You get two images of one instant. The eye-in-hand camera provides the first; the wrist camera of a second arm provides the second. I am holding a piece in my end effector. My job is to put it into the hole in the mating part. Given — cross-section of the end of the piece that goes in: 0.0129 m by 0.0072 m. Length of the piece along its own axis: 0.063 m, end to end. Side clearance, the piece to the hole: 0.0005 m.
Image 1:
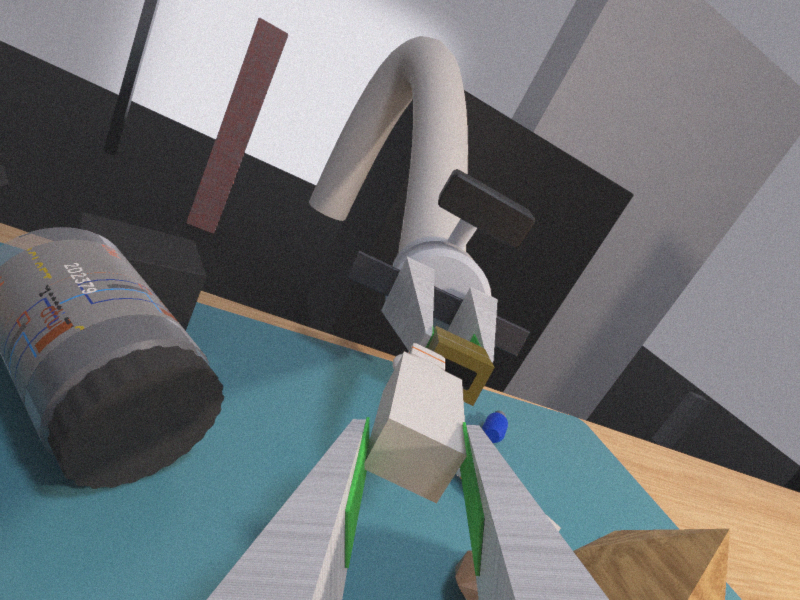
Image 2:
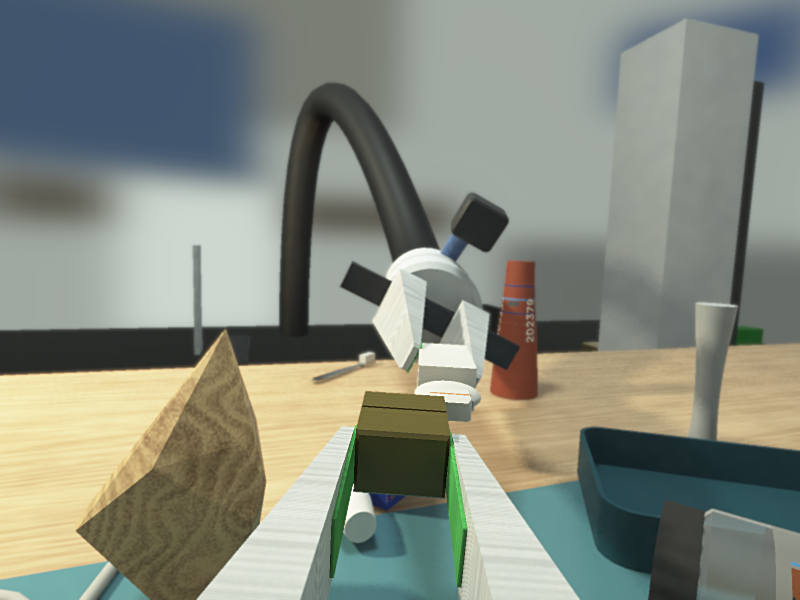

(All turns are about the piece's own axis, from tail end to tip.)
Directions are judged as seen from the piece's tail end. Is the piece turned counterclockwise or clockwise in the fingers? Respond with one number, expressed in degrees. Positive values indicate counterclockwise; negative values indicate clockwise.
-24
